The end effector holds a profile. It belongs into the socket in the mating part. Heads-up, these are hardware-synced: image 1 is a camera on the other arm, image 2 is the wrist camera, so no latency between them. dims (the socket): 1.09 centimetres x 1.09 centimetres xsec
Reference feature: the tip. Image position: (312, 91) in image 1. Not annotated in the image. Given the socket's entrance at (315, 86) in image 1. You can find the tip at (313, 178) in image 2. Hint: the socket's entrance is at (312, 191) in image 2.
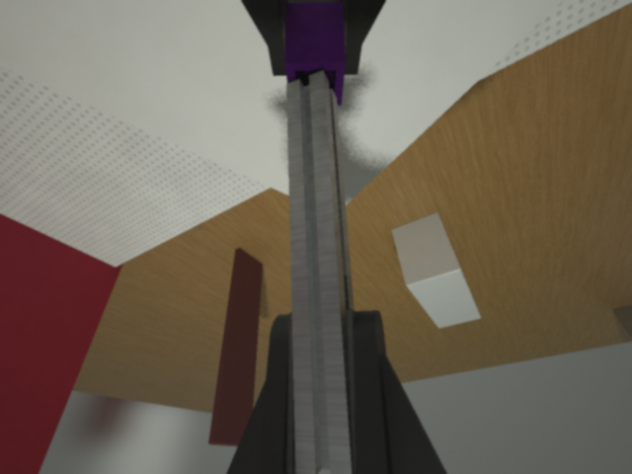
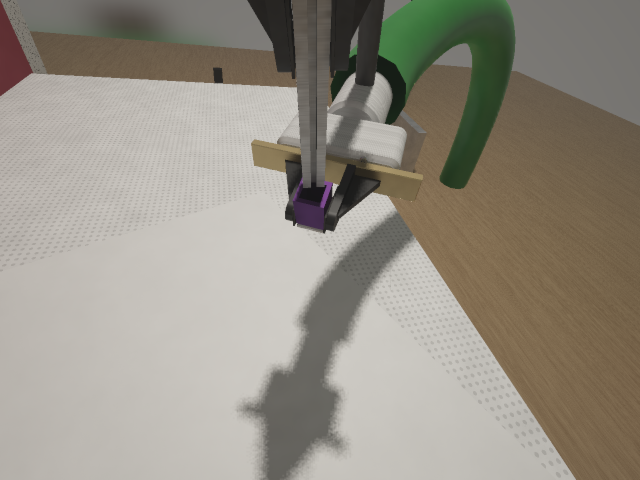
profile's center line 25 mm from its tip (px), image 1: (317, 176)
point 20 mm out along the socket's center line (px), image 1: (316, 148)
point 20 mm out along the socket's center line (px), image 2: (310, 162)
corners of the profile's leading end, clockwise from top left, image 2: (301, 171), (322, 170), (324, 186), (303, 188)
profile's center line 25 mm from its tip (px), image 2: (312, 139)
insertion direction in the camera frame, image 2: [0.02, 0.47, 0.88]
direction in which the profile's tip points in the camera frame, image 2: [-0.01, 0.46, 0.89]
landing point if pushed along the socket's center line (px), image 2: (313, 185)
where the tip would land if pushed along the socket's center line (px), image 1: (312, 76)

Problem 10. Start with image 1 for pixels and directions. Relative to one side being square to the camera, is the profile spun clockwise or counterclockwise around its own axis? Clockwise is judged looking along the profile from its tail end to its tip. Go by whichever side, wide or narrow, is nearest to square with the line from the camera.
counterclockwise

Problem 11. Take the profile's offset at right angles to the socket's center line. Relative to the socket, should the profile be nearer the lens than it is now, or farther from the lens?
Farther

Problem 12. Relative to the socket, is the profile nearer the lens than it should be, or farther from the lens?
Nearer

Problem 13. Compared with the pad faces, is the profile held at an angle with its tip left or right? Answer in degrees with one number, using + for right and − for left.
-1

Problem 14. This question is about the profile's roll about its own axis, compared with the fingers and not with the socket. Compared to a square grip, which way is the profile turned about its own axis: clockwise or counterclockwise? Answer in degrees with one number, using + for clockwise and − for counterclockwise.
-3

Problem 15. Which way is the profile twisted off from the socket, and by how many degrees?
Counterclockwise, 22°

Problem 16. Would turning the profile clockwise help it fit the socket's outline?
Yes.

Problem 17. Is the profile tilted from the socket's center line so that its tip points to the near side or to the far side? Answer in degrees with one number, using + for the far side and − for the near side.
0

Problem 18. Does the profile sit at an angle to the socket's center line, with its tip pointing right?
no

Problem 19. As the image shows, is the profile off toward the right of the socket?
No

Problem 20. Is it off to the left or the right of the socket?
left

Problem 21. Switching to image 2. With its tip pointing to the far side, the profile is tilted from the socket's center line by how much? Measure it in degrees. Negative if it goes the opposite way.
1

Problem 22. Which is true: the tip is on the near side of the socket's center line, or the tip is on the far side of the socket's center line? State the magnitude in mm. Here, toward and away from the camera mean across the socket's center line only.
3.6 mm to the far side

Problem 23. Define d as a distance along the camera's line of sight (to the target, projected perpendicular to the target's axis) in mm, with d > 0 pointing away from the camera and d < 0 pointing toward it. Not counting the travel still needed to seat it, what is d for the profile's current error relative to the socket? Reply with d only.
3.6
